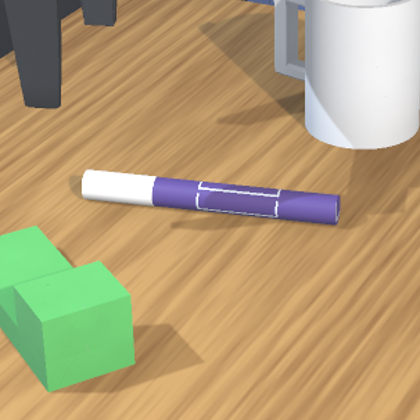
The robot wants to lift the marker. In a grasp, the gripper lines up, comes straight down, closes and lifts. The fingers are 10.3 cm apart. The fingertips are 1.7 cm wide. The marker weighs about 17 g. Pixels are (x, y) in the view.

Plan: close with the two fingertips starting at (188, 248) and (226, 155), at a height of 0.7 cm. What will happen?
It's held firmly, and lifts cleanly.
